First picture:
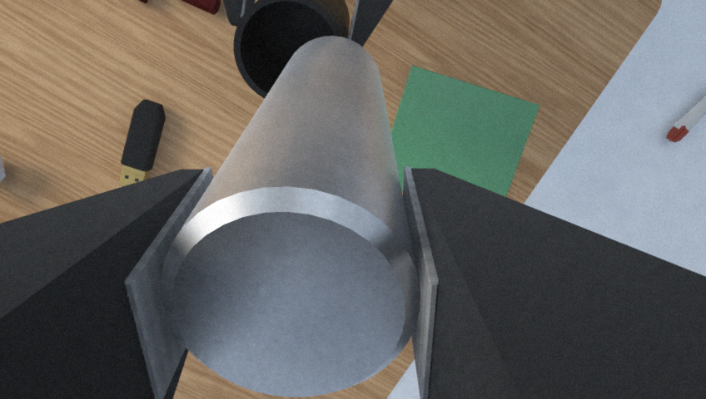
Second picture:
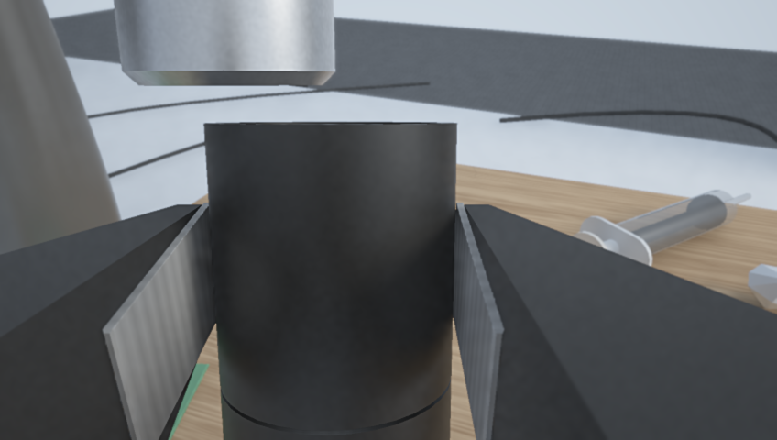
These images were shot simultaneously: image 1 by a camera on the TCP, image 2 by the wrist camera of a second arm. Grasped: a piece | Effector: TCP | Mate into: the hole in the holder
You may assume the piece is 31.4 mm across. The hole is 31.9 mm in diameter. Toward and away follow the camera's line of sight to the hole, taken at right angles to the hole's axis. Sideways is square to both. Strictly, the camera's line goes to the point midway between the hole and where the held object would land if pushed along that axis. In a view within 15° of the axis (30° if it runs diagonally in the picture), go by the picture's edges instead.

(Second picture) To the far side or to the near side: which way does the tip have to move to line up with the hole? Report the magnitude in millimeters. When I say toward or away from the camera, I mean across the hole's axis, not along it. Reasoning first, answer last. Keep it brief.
The second picture: tip at (234, 85), hole at (333, 122)
The first picture: tip at (332, 85), hole at (289, 53)
Let g be the gap along the axis, d the offset away from the second picture's camera, and s the offset to the right in the second picture
s ≈ -14.5 mm
In the second picture it looks 5.8 mm out along the axis: 1.0 g + 0.01 d = 5.8
In the first picture it looks 1.6 mm out along the axis: 0.27 g + 0.83 d + 0.49 s = 1.6
Solving: g = 5.7 mm, d = 8.6 mm
Answer: Near side, 8.6 mm

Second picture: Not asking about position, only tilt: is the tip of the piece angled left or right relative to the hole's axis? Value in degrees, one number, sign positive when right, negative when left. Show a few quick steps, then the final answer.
Tip at (234, 85)
10 mm back along its center line: (229, 16)
If it were straight, that would be at (231, 17)
The difference has a component of 0.9 px left
At about 6.83 px/mm, that's 0.9 / 6.83 = 0.1 mm
Its tail end leans asin(0.1 / 10) = 1° that way, so its tip points right
Answer: +1

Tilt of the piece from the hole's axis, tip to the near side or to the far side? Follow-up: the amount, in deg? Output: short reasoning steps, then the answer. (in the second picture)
If it were straight, the piece would be seen about 93° from end-on
It's seen about 89° from end-on
Its tail end leans 93 - 89 = 4° to the near side, so its tip points to the far side
Answer: Far side, 4 degrees

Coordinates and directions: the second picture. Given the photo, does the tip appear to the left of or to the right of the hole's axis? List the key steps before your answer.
Tip at (234, 85), hole at (333, 122)
Gap along the axis ≈ 5.7 mm
Pushed straight in, it lands at (236, 122)
Its miss has a component of 96.7 px left
Scale that way ≈ 6.67 px/mm
Offset = 96.7 / 6.67 = 14.5 mm
Answer: Left
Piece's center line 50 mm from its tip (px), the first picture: (323, 136)
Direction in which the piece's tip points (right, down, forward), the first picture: [0.01, -0.44, 0.90]
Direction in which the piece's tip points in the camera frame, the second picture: [0.00, 0.97, 0.25]
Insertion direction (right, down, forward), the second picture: [0.00, 0.98, 0.19]
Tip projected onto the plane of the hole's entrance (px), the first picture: (333, 80)
